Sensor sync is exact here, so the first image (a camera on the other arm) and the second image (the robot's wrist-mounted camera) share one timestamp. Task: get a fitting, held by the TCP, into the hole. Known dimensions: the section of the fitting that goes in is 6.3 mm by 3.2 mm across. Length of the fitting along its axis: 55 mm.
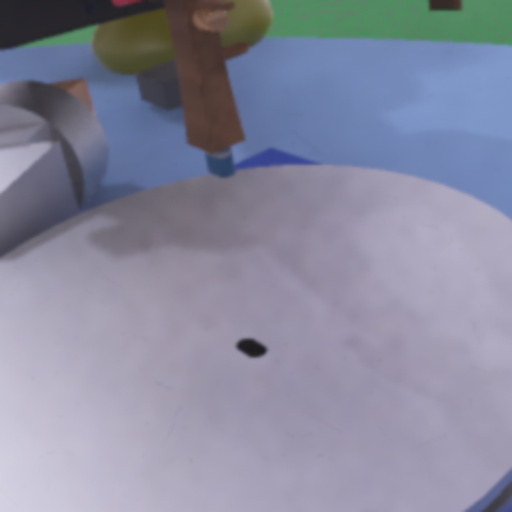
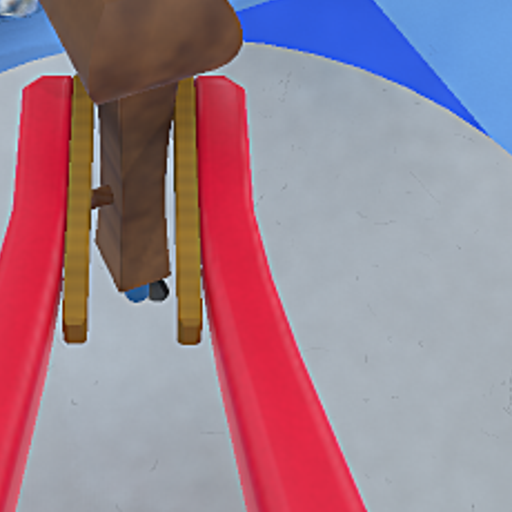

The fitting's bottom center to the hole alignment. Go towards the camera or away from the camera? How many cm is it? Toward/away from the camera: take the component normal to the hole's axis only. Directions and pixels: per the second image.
1.7 cm away
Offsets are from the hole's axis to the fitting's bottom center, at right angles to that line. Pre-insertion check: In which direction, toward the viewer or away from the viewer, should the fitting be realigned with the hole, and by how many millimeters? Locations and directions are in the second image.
Away from the viewer, 17 mm
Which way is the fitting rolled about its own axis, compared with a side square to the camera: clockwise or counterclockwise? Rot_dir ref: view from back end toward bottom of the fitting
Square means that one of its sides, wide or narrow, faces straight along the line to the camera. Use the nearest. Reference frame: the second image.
counterclockwise
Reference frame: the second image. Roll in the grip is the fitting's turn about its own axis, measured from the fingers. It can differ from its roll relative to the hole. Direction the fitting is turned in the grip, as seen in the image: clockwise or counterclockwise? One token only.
counterclockwise
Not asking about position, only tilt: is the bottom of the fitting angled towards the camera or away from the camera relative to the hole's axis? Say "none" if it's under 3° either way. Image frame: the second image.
none
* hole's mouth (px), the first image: (251,347)
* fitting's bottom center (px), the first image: (222,171)
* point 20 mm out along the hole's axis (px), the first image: (228,247)
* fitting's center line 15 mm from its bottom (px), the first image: (206,91)
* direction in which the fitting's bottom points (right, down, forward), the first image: [0.10, 0.79, 0.60]
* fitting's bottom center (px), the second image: (132,283)
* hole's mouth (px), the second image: (152,283)
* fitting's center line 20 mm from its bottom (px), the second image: (132,187)
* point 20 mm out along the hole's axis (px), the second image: (155,204)
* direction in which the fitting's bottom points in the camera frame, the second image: [0.01, 0.64, 0.77]
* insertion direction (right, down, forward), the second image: [0.01, 0.64, 0.77]
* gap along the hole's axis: 2.6 cm
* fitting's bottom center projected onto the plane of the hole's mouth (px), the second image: (131,382)
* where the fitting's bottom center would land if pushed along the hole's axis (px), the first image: (247,294)
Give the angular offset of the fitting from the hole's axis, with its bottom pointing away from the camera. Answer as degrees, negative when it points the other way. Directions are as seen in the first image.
0
